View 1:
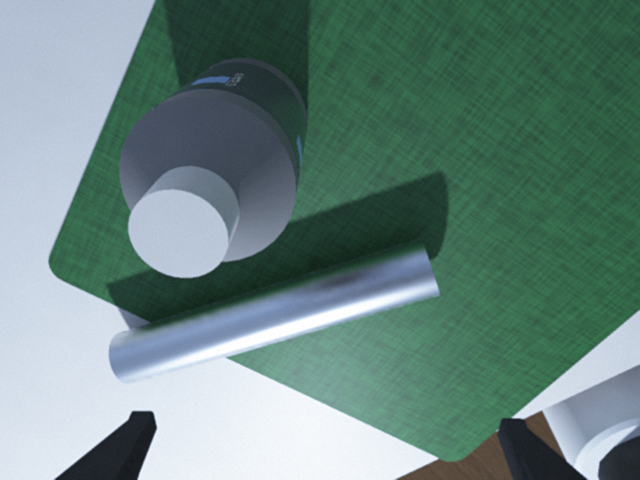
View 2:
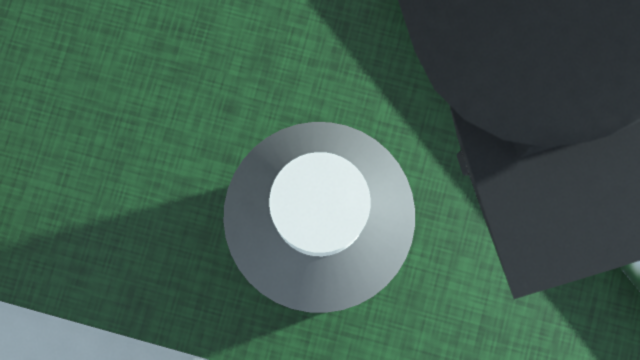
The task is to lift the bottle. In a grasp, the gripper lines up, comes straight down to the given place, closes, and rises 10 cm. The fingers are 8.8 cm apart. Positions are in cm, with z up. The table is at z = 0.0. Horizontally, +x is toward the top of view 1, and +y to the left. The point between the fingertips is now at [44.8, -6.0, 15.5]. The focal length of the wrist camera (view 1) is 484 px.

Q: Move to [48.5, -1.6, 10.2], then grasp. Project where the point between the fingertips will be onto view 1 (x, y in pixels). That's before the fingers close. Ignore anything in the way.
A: [192, 204]

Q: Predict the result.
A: It's held firmly, and lifts cleanly.
